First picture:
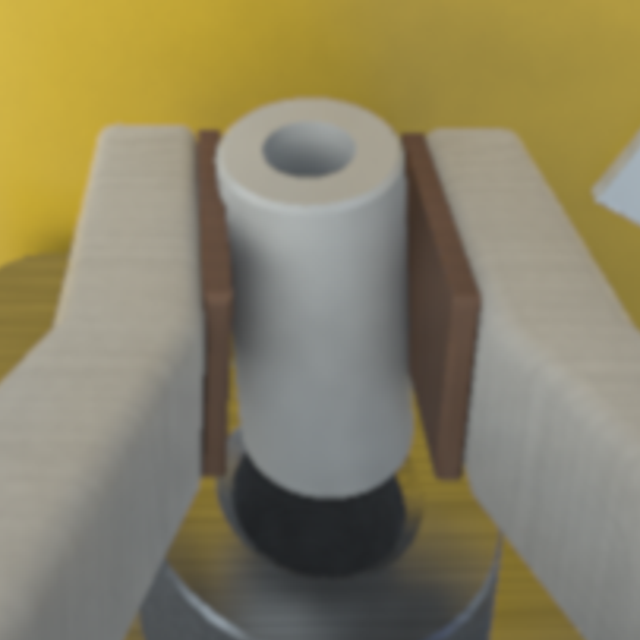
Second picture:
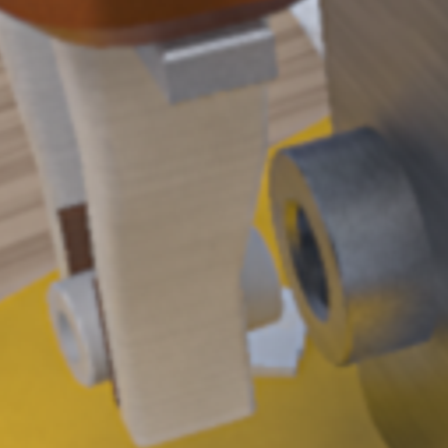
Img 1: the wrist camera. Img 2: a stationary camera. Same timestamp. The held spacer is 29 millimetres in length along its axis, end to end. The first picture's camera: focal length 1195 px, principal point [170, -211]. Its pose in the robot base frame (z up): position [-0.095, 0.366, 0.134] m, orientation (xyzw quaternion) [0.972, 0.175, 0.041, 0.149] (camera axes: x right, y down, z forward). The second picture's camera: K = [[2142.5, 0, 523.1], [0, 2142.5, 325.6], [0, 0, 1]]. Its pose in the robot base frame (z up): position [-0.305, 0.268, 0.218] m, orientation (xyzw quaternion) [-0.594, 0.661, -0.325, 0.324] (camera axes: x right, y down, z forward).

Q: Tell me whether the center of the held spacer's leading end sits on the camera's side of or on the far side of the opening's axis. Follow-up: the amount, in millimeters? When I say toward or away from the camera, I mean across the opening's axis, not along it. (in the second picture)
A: 0 mm
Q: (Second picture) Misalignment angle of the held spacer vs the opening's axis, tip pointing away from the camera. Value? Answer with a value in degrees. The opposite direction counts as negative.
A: 5.5
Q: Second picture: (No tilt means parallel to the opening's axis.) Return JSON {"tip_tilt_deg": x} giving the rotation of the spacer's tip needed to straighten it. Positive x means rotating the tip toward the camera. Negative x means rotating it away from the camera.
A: {"tip_tilt_deg": 5.5}
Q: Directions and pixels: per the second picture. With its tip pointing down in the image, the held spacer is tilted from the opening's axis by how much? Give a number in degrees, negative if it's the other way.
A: -2.8
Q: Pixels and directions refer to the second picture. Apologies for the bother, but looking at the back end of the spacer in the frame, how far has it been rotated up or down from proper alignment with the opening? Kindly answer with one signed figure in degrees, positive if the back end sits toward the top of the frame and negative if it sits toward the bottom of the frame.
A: -2.8°
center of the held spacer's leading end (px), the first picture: [326, 422]
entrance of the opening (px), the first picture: [318, 484]
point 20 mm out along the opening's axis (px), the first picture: [331, 303]
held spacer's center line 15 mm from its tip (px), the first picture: [317, 286]
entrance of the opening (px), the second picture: [306, 259]
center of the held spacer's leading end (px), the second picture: [259, 272]
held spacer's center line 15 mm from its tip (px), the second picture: [162, 304]
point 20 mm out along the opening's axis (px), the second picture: [172, 296]
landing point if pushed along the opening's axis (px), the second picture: [305, 259]
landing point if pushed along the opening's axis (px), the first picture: [321, 482]
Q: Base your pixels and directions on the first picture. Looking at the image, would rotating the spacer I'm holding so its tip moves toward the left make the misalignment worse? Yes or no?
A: No
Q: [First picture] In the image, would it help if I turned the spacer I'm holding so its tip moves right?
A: No
